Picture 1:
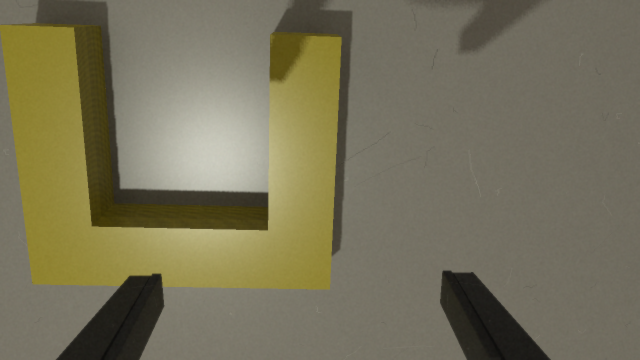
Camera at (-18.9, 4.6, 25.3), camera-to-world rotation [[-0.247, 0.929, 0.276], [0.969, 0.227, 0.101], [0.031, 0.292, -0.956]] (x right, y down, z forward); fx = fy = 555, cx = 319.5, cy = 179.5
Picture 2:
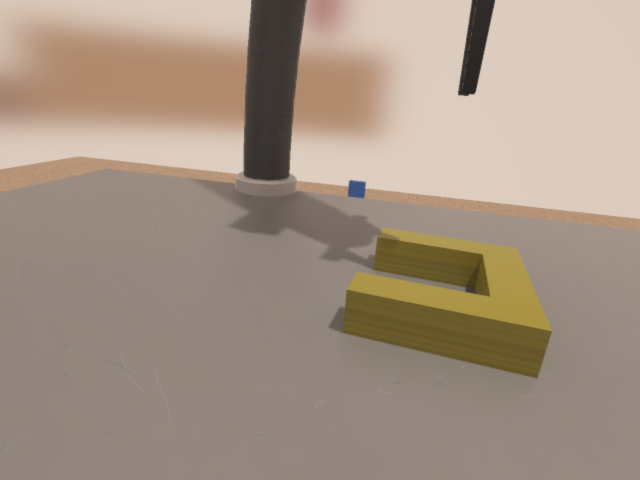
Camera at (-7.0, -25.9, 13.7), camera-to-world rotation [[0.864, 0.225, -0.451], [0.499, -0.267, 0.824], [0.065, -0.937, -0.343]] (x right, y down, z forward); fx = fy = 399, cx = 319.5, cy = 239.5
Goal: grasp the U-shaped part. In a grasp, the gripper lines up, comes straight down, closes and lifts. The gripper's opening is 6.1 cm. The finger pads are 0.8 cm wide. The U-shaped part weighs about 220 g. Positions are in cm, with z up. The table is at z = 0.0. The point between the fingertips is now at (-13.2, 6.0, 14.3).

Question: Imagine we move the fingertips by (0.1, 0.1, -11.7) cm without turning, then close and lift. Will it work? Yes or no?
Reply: Yes

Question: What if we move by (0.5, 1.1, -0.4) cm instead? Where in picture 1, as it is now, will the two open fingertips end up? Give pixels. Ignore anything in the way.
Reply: (210, 309) and (472, 306)

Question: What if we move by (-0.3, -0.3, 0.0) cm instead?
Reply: (151, 275) and (430, 273)
